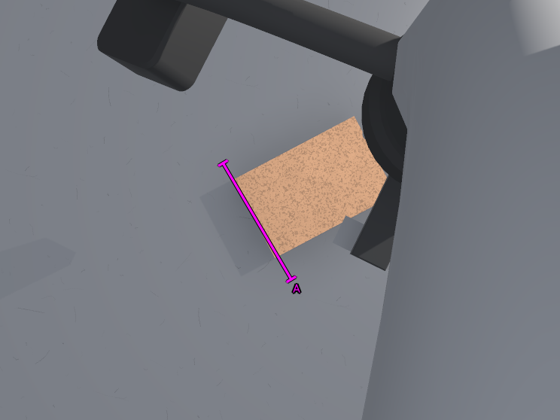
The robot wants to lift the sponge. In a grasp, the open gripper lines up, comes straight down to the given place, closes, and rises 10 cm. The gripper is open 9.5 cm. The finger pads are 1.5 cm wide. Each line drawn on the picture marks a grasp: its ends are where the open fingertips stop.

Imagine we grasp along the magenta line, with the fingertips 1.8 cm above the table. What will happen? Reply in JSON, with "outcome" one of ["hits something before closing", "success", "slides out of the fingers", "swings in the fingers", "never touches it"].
{"outcome": "success"}
